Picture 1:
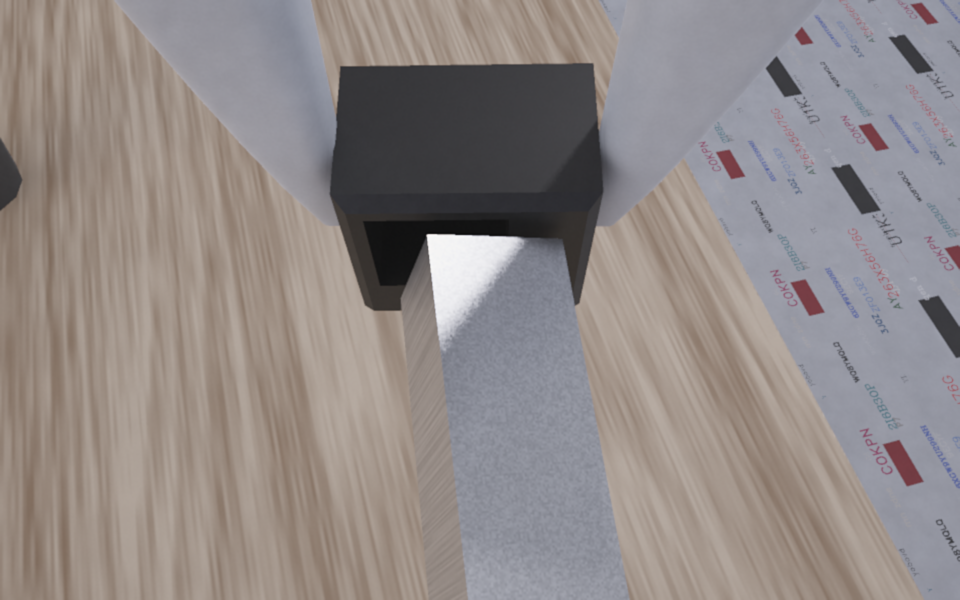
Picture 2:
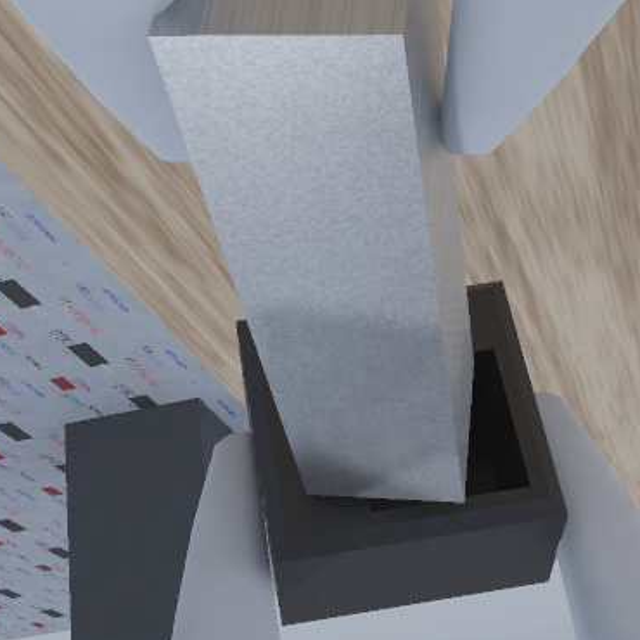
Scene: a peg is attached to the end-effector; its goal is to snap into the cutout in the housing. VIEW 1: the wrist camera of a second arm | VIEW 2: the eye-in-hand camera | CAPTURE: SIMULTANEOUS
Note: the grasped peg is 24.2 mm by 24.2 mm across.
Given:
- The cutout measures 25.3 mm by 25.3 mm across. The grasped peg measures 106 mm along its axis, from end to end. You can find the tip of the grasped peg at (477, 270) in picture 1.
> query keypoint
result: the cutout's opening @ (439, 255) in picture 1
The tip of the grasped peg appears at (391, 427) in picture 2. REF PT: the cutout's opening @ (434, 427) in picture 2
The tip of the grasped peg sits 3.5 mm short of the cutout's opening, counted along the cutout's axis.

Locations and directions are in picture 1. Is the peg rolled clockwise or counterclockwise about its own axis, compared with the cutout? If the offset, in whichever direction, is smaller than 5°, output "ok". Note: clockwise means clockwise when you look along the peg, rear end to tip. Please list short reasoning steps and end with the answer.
Across its tip, its midline runs from (413, 268) to (539, 271)
Matched to the cutout, that would run from (412, 277) to (543, 262)
So it's rolled about 16° clockwise
Final answer: clockwise
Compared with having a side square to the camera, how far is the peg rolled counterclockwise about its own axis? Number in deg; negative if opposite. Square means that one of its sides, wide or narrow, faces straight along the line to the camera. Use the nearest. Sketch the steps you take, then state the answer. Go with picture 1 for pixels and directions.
Across its tip, its midline runs from (413, 268) to (539, 271)
Square to the camera, that would run from (412, 279) to (543, 261)
So it's rolled about 19° clockwise
Final answer: -19
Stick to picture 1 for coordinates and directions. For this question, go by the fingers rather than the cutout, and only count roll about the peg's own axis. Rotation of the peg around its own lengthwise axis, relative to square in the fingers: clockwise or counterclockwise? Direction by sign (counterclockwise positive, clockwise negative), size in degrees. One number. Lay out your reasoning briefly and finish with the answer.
Across its tip, its midline runs from (413, 268) to (539, 271)
Square in the fingers, that would run from (412, 273) to (542, 267)
So it's rolled about 7° clockwise
Final answer: -7
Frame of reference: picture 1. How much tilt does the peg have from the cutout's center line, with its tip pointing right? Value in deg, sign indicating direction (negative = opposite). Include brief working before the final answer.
Tip at (477, 270)
50 mm back along its center line: (516, 548)
If it were straight, that would be at (478, 550)
The difference has a component of 37.1 px right
At about 6.29 px/mm, that's 37.1 / 6.29 = 5.9 mm
Its rear end leans asin(5.9 / 50) = 7° that way, so its tip points left
Final answer: -7
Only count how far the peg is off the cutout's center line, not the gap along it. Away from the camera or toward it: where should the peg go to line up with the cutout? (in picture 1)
Away from it
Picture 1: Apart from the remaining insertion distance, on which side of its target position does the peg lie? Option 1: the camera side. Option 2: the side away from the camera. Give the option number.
1
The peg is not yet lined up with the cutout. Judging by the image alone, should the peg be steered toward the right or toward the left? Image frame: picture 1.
Toward the left
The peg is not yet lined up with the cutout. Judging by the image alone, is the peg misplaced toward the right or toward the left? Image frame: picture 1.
Toward the right
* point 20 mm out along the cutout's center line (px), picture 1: (438, 355)
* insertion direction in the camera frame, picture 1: [0.00, -0.90, 0.43]
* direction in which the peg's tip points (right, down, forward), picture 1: [-0.12, -0.90, 0.42]
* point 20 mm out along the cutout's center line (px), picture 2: (440, 365)
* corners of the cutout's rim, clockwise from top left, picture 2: (342, 372), (493, 348), (530, 486), (371, 512)
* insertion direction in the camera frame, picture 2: [0.02, 0.54, 0.84]
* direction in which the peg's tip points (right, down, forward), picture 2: [0.14, 0.52, 0.84]
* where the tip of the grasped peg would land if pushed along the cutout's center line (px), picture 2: (391, 437)
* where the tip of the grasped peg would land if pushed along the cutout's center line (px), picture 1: (477, 253)
